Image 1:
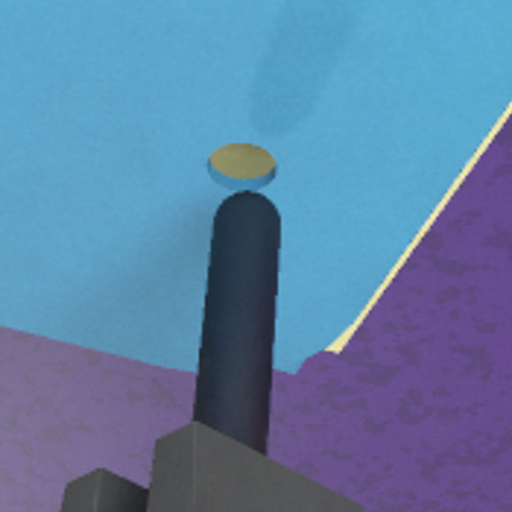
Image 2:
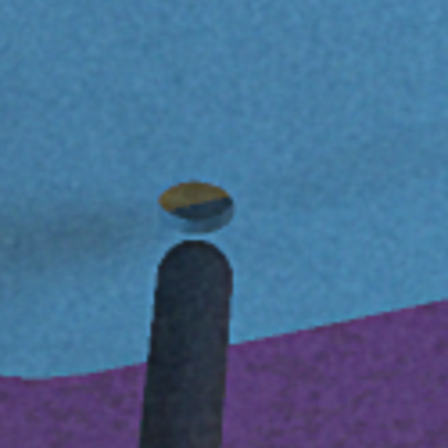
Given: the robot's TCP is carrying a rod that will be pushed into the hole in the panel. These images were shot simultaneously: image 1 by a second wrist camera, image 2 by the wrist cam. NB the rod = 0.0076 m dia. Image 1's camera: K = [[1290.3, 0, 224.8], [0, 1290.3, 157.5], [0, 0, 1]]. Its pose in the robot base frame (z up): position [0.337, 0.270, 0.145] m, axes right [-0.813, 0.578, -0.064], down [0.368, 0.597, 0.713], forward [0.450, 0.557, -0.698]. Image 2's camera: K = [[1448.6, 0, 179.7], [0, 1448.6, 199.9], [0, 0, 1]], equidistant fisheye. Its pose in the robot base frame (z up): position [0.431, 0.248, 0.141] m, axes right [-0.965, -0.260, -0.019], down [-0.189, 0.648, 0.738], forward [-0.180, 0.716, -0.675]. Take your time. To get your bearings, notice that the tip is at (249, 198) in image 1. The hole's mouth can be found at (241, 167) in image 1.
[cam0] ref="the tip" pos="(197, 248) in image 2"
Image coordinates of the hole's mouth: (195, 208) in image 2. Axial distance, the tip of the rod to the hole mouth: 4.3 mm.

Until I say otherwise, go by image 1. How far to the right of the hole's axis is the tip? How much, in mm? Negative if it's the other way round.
1.1
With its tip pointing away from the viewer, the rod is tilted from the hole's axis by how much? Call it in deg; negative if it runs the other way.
-4
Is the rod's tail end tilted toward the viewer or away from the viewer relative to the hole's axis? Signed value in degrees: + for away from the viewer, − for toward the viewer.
4
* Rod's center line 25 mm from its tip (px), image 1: (233, 393)
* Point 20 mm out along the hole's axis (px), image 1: (231, 306)
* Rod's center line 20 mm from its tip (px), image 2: (182, 416)
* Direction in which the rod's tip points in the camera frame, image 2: [0.08, -0.76, 0.65]
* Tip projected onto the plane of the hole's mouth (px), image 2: (197, 216)
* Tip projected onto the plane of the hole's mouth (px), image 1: (251, 171)
